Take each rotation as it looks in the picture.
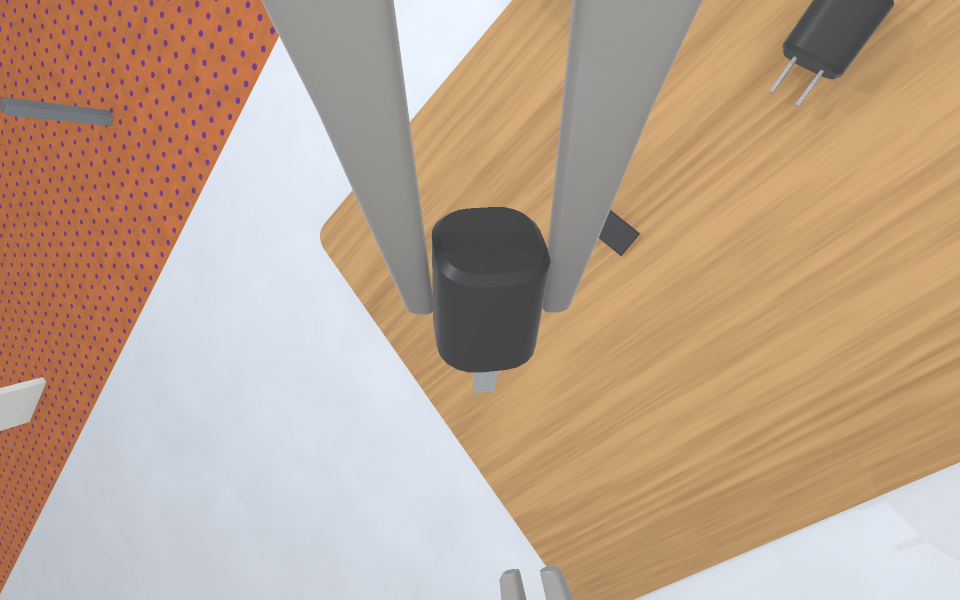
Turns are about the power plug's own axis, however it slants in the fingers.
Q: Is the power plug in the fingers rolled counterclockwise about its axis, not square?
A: Yes

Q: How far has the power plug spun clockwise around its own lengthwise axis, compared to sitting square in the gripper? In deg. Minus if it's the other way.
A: -9.4
